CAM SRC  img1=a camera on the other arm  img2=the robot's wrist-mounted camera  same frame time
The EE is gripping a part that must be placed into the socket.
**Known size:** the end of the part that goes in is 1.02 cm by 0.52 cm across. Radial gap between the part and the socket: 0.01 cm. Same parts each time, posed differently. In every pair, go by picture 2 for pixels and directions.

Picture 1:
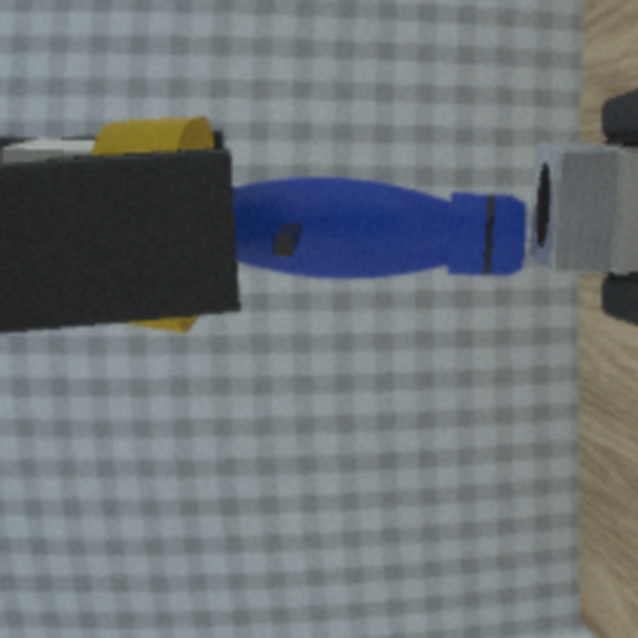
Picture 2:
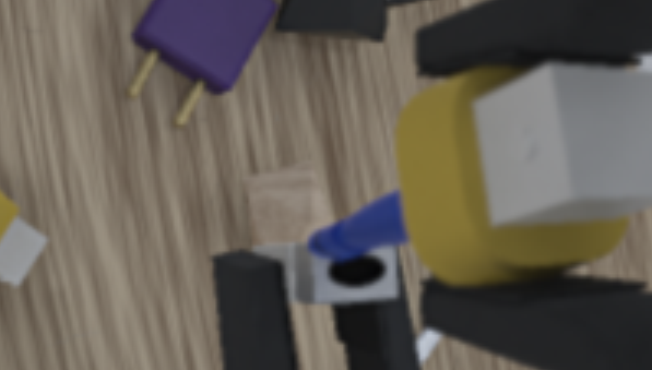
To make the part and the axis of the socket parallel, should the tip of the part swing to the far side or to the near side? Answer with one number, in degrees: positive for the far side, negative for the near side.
0
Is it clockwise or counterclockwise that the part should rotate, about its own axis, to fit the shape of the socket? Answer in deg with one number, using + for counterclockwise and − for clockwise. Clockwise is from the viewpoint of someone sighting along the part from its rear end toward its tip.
0
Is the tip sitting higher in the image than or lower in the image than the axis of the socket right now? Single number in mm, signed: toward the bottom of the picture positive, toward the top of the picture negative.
-4.0
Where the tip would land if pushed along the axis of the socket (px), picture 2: (329, 245)

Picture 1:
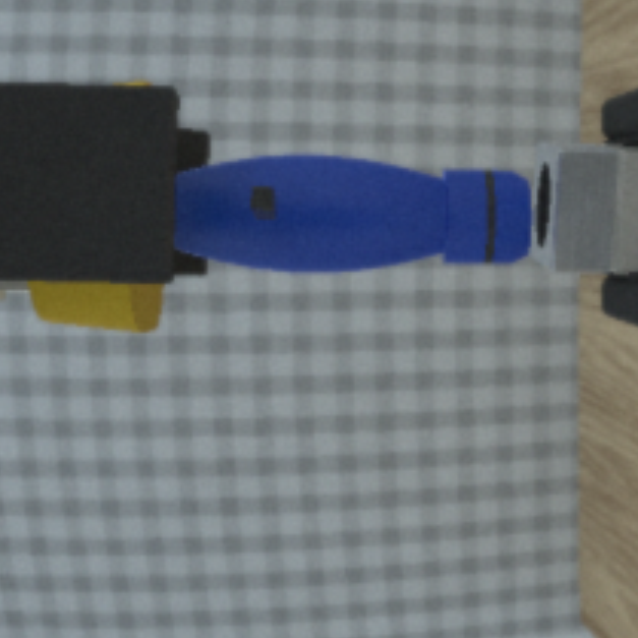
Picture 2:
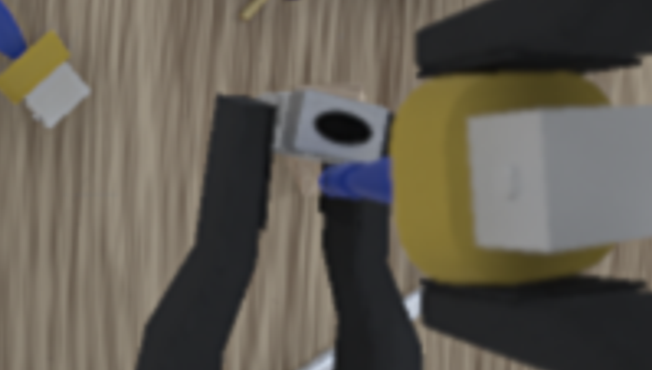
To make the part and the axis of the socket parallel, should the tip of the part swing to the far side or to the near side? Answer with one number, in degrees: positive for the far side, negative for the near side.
0
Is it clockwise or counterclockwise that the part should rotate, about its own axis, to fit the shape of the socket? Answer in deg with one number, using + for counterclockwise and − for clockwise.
-15
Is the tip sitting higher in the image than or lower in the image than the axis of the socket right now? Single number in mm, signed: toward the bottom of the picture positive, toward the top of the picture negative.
7.9
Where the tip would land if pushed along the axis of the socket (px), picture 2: (332, 178)

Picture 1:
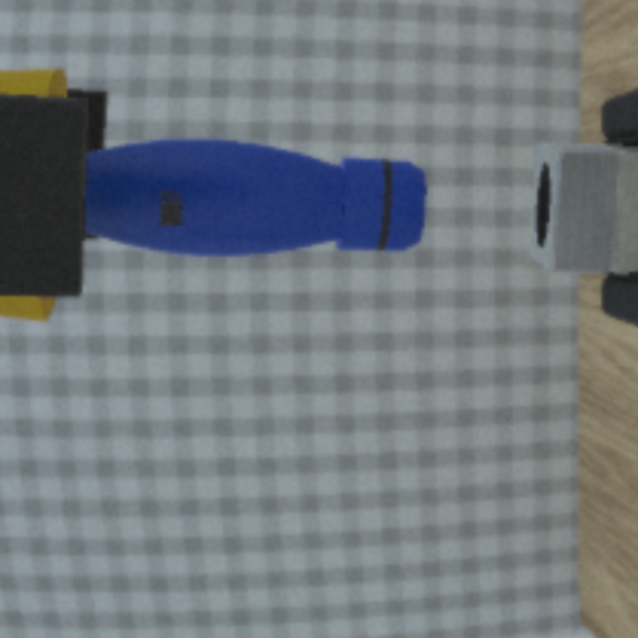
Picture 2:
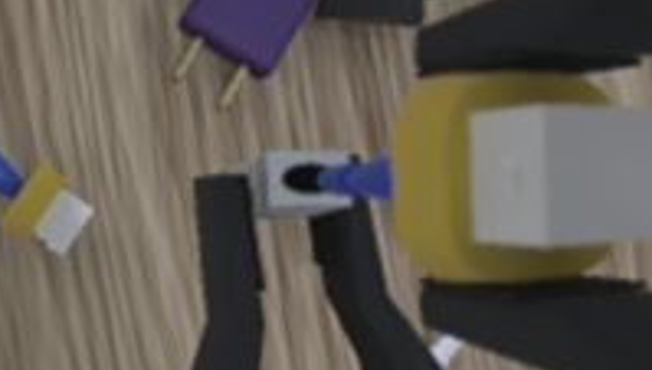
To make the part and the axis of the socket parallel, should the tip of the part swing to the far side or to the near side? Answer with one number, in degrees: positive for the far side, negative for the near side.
0
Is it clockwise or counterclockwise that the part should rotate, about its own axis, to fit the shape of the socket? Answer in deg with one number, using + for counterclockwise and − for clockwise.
-1
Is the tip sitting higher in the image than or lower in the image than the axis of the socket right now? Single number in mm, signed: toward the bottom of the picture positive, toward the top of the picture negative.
1.8
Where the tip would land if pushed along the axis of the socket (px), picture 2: (310, 190)

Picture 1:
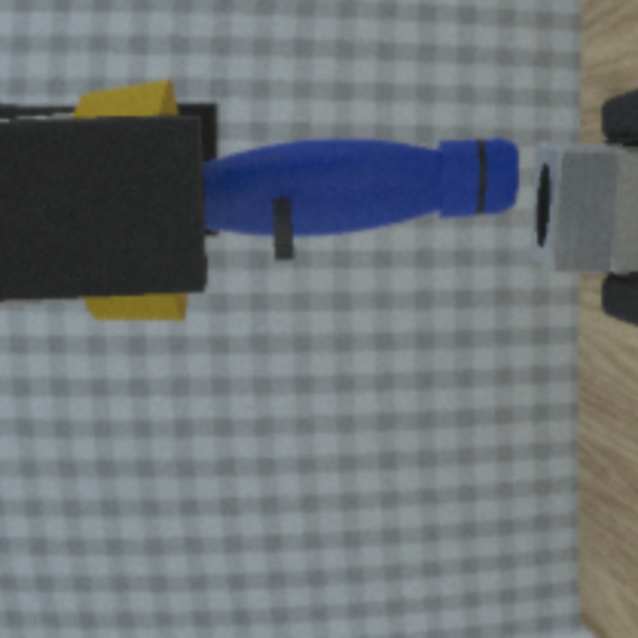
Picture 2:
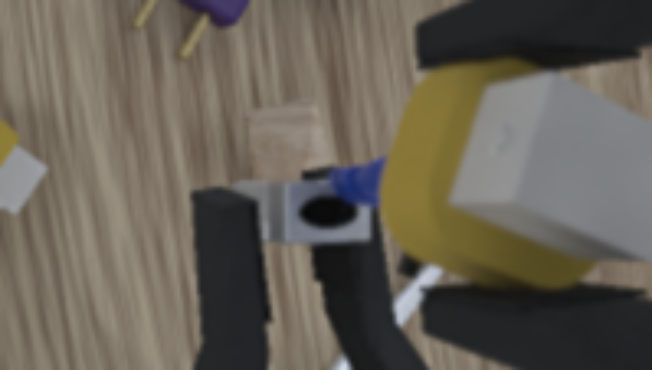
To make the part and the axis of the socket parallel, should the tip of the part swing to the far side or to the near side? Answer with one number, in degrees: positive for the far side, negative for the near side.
-6
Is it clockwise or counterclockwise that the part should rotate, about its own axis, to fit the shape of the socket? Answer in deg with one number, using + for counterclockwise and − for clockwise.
22
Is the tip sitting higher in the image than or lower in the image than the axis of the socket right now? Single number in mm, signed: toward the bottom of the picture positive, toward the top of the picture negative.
-3.7
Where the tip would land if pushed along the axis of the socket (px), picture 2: (346, 187)

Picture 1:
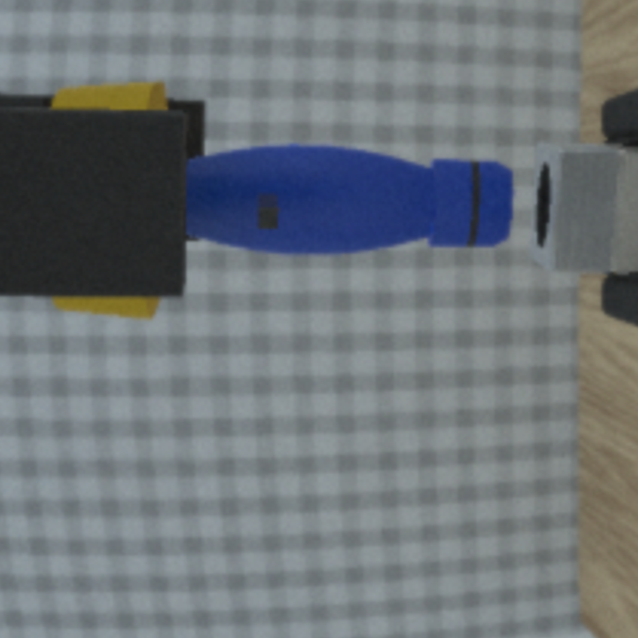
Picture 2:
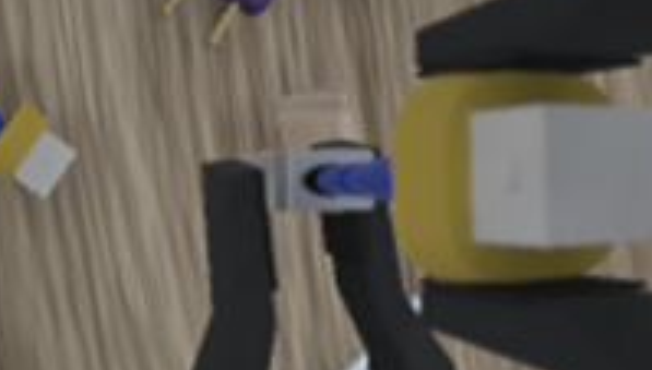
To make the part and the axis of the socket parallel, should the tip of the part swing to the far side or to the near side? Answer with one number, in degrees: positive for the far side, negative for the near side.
0
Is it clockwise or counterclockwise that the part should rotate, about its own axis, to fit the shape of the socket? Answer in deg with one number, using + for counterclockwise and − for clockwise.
0
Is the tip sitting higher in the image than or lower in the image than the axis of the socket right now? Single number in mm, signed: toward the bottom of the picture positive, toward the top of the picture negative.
0.0
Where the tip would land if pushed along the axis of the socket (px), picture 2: (332, 180)

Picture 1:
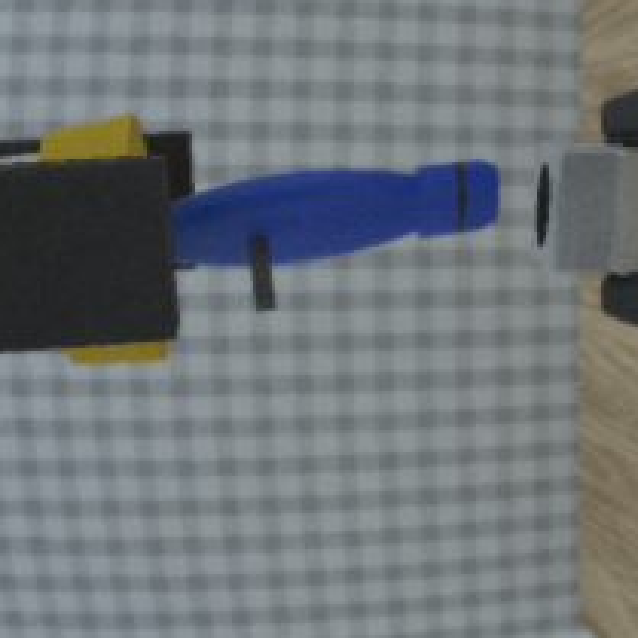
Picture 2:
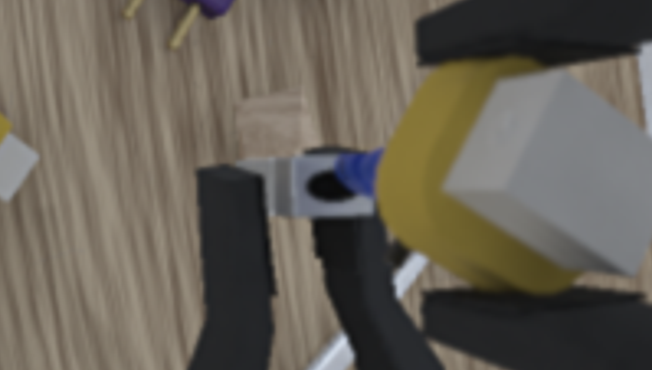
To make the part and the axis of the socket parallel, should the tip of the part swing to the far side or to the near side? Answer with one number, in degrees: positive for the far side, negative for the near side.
-8
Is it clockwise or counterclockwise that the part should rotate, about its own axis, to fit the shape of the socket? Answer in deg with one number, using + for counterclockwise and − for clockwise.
32
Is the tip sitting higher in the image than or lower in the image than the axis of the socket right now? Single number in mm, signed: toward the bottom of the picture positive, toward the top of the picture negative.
-1.3
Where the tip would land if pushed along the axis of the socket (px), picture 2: (340, 177)
